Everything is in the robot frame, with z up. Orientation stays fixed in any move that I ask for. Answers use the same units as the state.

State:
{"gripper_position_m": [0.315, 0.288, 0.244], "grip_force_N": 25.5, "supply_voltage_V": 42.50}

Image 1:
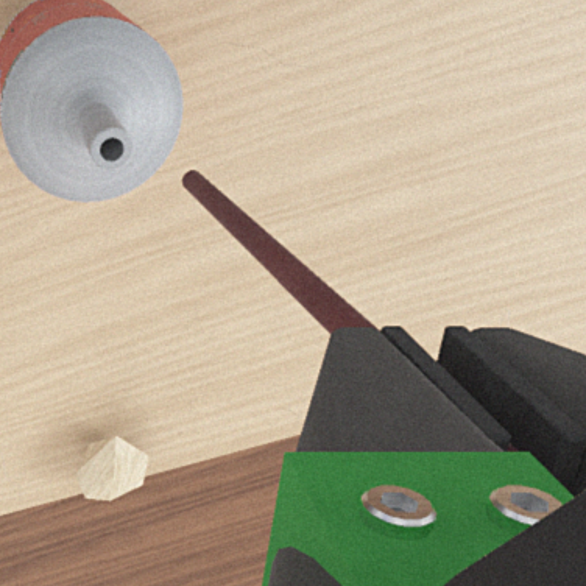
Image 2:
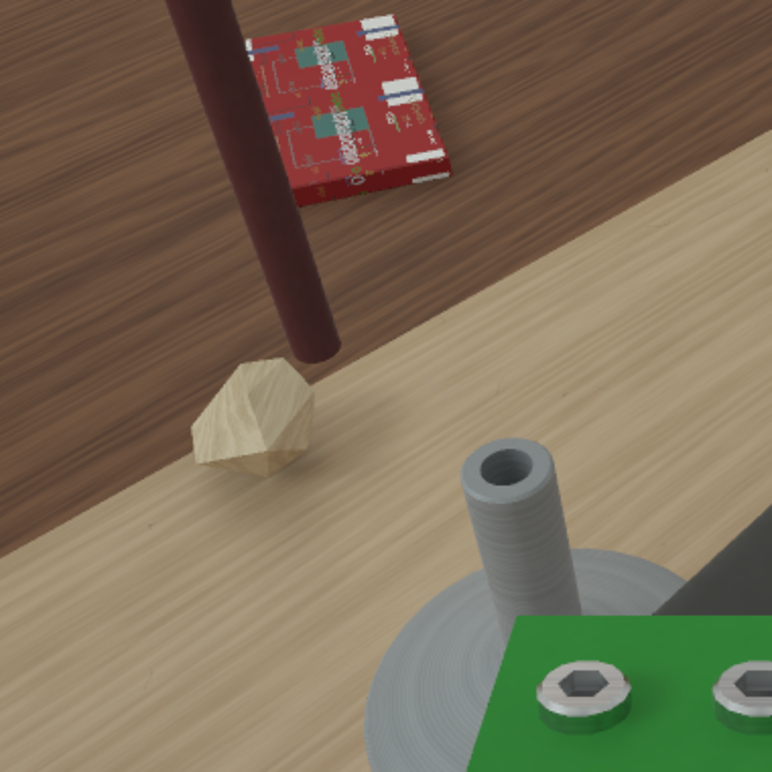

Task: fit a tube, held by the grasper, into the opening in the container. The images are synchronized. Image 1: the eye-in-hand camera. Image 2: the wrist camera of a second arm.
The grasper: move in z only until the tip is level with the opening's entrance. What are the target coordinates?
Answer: [0.315, 0.288, 0.222]
